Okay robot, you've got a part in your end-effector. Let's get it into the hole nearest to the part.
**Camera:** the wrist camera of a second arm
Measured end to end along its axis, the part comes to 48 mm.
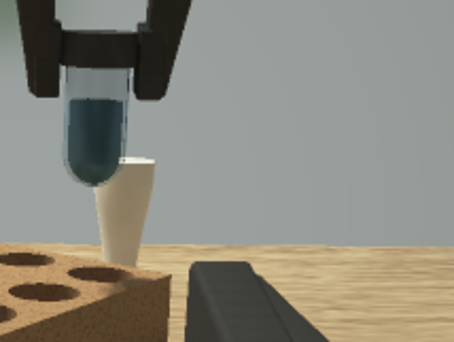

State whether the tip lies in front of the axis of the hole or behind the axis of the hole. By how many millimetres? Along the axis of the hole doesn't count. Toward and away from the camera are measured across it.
Unclear from this view: probably between 9 mm in front and 4 mm behind. I'd look again from closer, or from another side.
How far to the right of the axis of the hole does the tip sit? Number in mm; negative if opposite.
-4
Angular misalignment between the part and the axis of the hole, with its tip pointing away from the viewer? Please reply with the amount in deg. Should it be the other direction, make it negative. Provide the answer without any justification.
4
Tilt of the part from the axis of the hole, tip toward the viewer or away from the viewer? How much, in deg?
4 degrees away
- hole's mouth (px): (100,274)
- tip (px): (92,185)
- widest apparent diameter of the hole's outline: 67 px
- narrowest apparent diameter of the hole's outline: 15 px
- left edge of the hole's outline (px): (67,272)
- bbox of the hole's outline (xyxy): [67, 266, 134, 282]
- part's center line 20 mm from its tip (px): (95,123)
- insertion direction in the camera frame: [-0.03, 0.99, 0.16]
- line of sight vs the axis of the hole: 77 degrees
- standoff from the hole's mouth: 29 mm
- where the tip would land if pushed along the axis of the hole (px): (88,273)
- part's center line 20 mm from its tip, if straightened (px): (95,122)
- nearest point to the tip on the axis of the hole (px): (104,186)
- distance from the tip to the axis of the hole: 4 mm
